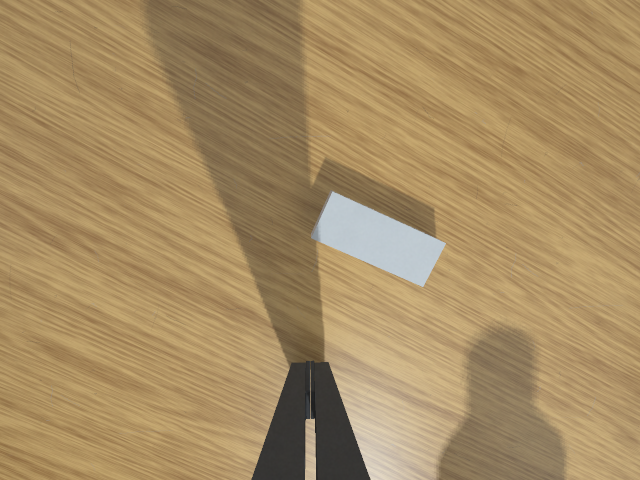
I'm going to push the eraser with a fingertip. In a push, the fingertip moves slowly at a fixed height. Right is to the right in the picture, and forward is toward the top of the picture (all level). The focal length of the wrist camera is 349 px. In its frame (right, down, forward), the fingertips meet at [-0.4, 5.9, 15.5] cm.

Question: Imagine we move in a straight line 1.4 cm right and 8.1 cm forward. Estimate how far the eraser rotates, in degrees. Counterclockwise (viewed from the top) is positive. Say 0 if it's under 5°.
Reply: -51
